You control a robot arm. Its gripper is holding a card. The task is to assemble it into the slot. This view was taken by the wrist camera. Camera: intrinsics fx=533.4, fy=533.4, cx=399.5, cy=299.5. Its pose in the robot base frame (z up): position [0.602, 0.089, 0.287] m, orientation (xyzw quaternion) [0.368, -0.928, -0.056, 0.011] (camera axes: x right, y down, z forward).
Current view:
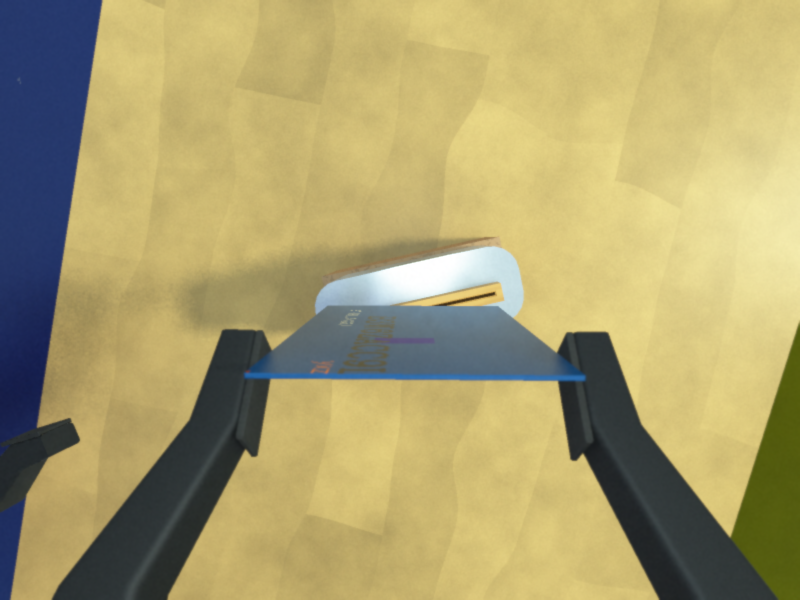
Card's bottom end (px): (412, 307)
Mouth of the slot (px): (427, 308)
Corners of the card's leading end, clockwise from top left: (332, 305), (493, 306), (493, 308), (332, 308)
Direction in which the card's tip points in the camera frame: [0.02, -0.12, 0.99]
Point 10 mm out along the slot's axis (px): (427, 312)
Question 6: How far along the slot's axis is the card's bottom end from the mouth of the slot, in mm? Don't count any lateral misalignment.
Unclear when looking along the axis: about 34 to 55 mm. A side view would help.
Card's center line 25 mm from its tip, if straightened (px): (413, 318)
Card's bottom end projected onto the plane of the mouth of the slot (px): (412, 294)
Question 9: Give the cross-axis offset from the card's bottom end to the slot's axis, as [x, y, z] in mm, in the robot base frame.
[-8.0, 0.1, 0.0]
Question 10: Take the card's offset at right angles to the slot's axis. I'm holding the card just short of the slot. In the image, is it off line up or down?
up
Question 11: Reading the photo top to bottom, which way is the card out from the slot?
Toward the top
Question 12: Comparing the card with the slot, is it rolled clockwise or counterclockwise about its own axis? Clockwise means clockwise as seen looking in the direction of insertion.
Clockwise
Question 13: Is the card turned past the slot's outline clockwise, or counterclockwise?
clockwise
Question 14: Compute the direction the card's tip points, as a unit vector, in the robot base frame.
[0.00, 0.00, -1.00]
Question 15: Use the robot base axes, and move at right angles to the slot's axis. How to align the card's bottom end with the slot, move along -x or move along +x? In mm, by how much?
8.0 mm -x
